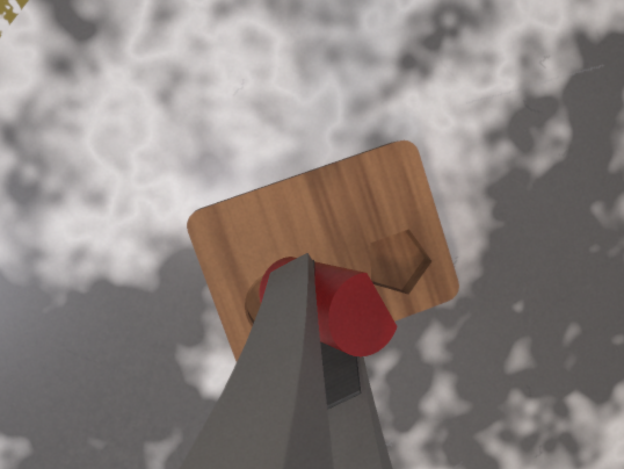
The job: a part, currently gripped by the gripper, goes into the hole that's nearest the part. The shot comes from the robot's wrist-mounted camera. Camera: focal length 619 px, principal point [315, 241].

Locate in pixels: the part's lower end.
[290, 290]
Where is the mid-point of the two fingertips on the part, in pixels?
[315, 300]
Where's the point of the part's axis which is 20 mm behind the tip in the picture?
[332, 304]
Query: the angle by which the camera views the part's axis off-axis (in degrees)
27°
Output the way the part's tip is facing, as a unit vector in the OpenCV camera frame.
[-0.47, -0.07, 0.88]
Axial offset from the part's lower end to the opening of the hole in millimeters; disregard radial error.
Hard to tell when looking along the axis: roughly 16 to 35 mm. A look from the side would settle it.
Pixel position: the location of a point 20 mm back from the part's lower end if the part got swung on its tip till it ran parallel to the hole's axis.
[299, 309]
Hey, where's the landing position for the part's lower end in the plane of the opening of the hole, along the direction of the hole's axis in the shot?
[281, 271]
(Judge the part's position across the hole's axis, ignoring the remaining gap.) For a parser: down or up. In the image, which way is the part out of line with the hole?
up
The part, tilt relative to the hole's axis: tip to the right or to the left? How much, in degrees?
left, 21°
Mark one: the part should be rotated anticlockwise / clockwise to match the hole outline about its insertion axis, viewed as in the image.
clockwise
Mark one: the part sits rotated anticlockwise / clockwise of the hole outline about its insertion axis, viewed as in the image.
anticlockwise
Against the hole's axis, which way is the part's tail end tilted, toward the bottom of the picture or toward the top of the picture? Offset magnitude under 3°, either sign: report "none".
none
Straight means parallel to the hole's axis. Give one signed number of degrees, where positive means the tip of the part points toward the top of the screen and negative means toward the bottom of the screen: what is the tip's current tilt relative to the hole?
-2
